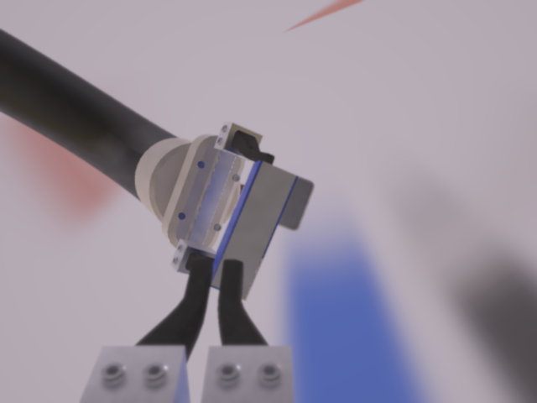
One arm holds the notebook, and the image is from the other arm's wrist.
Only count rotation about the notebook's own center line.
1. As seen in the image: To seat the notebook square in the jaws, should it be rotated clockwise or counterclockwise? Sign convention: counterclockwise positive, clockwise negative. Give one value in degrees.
2
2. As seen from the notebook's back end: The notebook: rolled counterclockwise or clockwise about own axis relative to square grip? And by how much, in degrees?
Counterclockwise, 2°
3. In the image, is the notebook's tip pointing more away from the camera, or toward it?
Toward
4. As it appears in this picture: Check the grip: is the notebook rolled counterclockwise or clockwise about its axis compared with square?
Clockwise
